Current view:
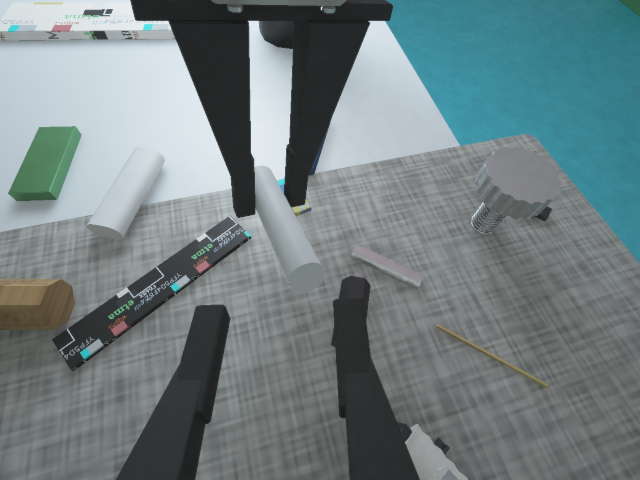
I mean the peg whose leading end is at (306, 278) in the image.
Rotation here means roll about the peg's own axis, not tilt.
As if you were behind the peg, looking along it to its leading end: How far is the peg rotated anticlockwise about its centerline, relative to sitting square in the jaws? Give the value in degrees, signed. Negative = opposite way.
-15

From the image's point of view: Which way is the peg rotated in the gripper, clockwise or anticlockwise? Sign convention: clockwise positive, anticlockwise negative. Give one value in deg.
-15

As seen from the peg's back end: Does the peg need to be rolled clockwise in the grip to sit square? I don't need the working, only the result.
no

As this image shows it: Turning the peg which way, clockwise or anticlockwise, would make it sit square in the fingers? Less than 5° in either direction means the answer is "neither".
clockwise
